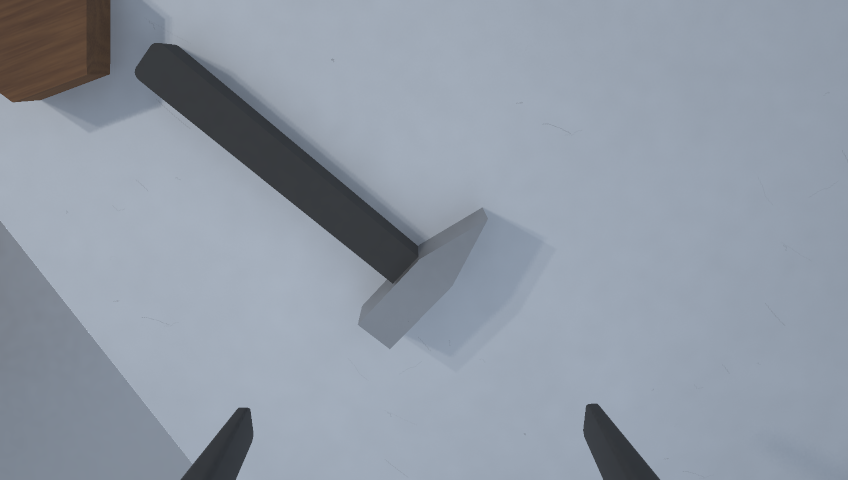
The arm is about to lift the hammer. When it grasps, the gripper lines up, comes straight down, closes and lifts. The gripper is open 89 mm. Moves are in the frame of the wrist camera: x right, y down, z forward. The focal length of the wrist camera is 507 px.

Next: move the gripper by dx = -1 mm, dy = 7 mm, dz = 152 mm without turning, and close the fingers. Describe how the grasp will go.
A finger catches its edge, and pushes it aside.

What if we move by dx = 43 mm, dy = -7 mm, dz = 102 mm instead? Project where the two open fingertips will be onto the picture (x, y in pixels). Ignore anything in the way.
(417, 329) and (607, 328)

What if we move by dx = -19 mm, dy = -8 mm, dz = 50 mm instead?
(246, 351) and (490, 349)

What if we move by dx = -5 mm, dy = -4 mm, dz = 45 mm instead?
(281, 366) and (531, 363)

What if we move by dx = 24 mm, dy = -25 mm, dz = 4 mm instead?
(346, 326) and (668, 323)

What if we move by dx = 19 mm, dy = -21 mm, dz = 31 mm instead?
(343, 324) and (613, 322)

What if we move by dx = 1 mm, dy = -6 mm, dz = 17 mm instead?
(276, 382) and (571, 379)

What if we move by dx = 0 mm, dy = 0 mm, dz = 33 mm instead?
(285, 386) and (553, 383)

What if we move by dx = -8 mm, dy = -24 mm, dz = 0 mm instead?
(222, 333) and (555, 330)
